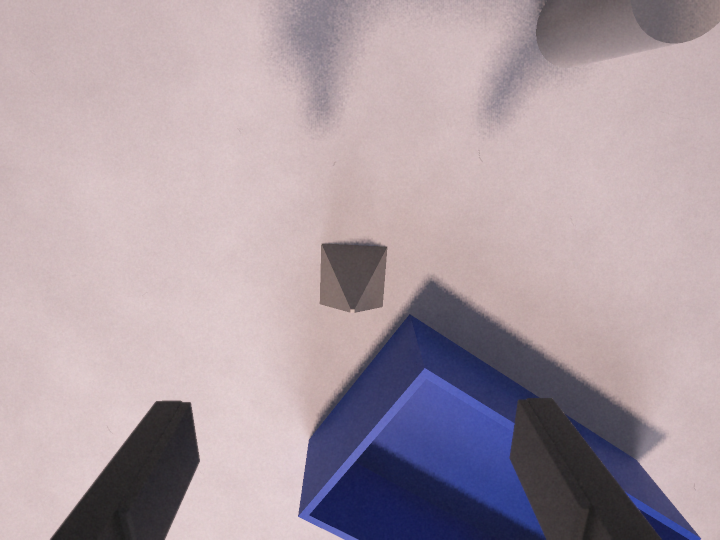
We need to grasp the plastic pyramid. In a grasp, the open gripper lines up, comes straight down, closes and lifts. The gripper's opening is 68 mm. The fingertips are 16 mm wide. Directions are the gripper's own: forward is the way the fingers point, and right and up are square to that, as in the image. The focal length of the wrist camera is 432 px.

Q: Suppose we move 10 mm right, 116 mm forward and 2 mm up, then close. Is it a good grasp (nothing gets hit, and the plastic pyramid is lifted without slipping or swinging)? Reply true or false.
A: false

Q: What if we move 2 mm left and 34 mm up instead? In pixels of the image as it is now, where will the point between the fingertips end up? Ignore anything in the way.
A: (345, 283)

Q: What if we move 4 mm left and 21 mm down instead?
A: (338, 505)

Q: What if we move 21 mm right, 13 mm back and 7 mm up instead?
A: (472, 448)

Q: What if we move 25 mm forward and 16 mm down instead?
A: (355, 417)

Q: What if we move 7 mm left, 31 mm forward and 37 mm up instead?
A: (326, 226)

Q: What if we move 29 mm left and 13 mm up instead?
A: (210, 380)

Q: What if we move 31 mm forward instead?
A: (355, 354)
